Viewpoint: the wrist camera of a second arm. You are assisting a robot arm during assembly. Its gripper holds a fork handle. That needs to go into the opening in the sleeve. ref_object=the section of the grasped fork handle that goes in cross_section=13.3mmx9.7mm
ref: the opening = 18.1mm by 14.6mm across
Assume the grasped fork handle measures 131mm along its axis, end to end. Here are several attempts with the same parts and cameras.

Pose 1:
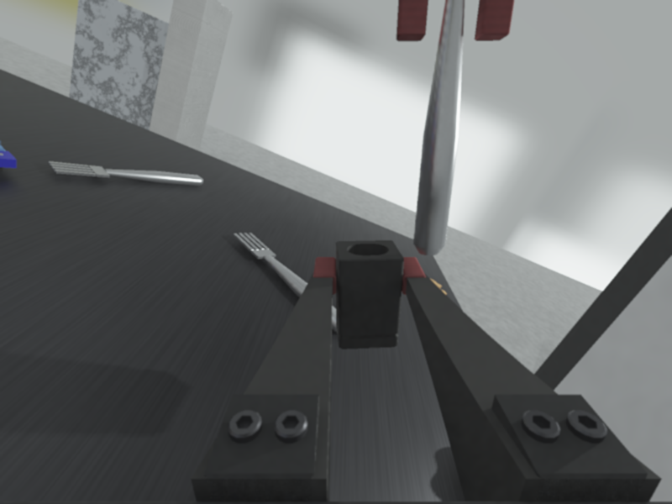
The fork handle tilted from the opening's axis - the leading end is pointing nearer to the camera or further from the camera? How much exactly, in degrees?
nearer, 2°
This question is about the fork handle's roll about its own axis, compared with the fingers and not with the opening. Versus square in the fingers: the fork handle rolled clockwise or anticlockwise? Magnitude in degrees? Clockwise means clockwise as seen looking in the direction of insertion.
anticlockwise, 10°
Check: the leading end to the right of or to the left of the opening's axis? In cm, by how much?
right, 2.54 cm
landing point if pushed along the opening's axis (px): (428, 253)

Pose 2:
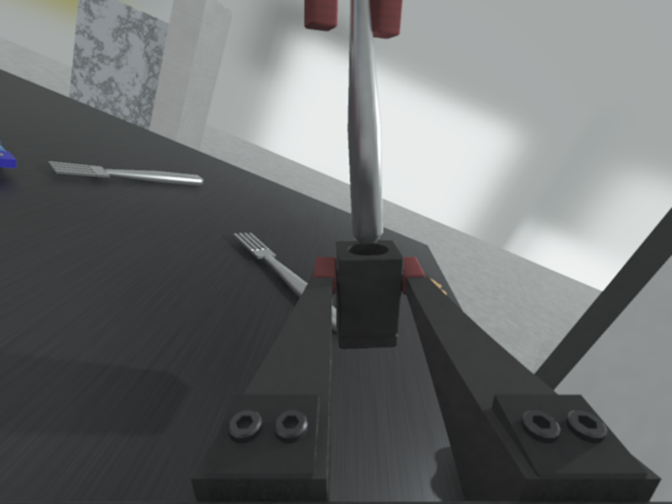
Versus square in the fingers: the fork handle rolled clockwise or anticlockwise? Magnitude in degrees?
clockwise, 19°
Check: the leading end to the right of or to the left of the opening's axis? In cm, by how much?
left, 0.02 cm
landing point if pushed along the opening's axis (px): (367, 247)

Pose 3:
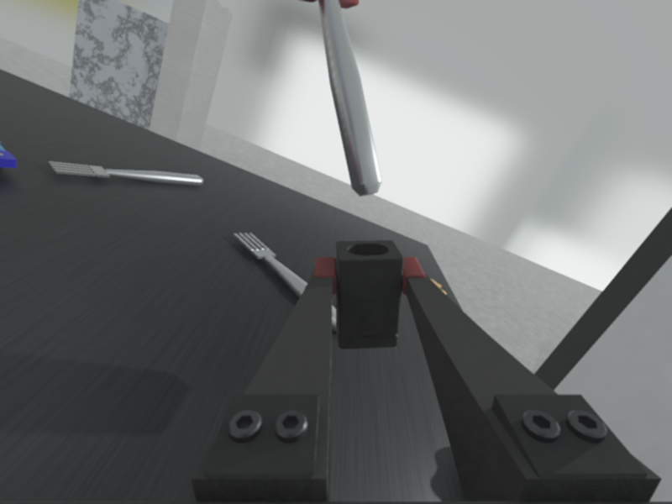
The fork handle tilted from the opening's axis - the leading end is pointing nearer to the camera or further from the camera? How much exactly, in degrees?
nearer, 16°
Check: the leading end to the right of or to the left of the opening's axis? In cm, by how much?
left, 0.04 cm
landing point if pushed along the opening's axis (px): (367, 247)

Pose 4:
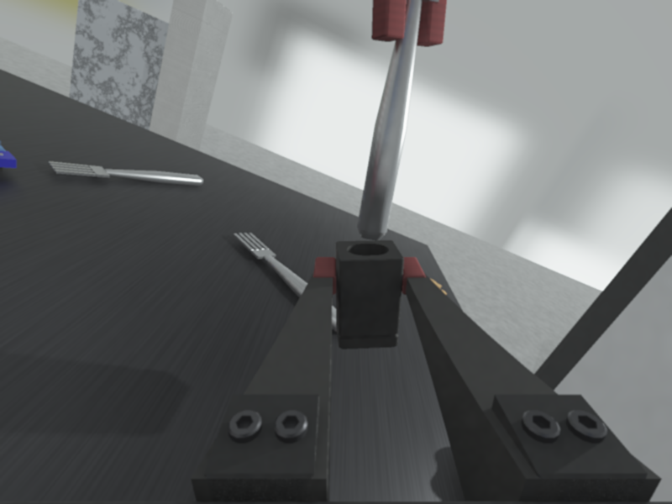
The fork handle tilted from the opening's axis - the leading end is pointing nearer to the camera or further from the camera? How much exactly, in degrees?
nearer, 8°
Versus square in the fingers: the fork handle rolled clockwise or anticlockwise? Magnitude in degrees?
clockwise, 30°
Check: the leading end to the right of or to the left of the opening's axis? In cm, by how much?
right, 0.08 cm
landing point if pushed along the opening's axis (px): (369, 246)

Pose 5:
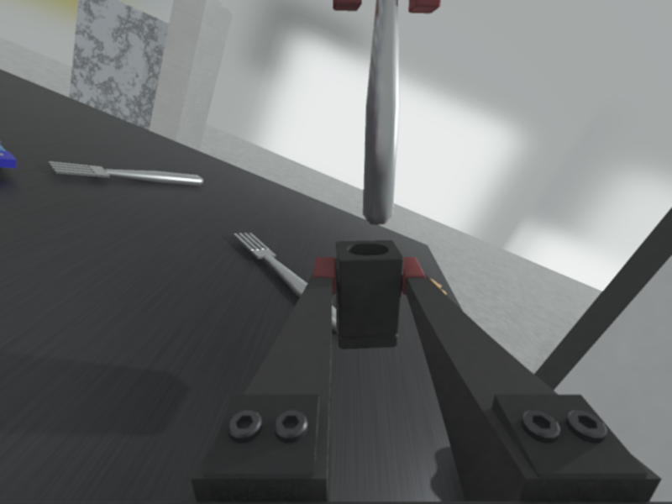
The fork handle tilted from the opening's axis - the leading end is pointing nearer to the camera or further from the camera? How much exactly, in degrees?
0°
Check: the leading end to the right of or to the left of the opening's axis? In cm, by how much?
right, 0.36 cm
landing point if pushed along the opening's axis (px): (376, 245)

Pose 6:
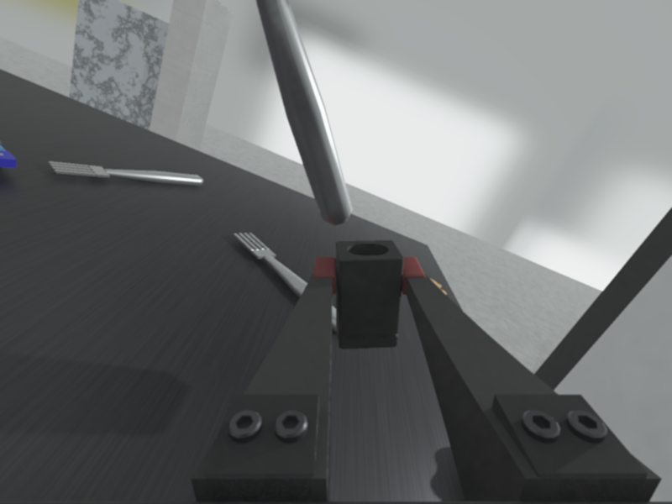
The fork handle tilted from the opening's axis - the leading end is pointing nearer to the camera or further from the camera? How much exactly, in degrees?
further, 23°
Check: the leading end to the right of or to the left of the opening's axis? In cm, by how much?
left, 1.26 cm
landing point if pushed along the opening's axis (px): (338, 250)

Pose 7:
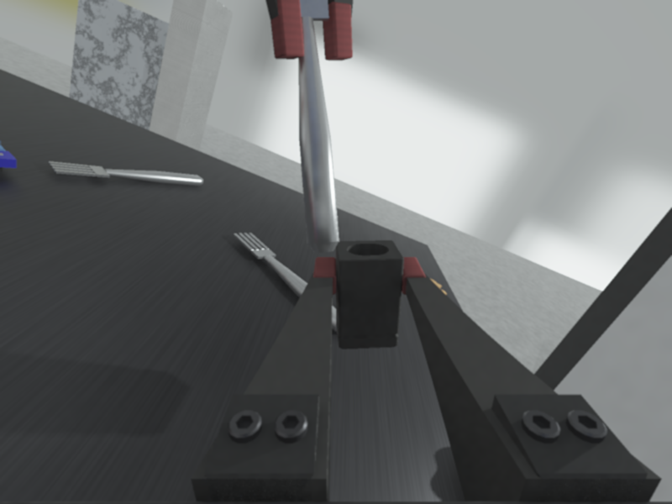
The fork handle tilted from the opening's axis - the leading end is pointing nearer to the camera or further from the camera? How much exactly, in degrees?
nearer, 17°
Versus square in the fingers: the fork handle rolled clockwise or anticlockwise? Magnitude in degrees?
clockwise, 26°
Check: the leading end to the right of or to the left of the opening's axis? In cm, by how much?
left, 1.88 cm
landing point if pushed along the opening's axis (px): (323, 254)

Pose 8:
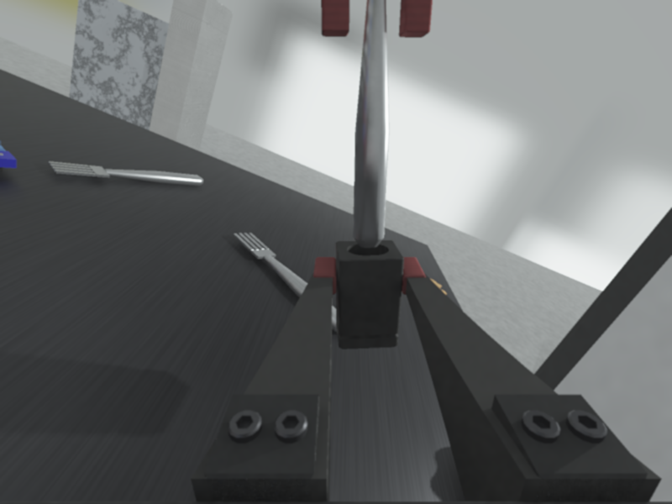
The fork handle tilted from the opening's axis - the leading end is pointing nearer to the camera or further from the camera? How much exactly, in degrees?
0°
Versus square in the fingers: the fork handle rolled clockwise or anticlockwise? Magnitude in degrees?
0°
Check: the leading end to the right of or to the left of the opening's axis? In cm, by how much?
0.00 cm
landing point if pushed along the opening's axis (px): (367, 249)
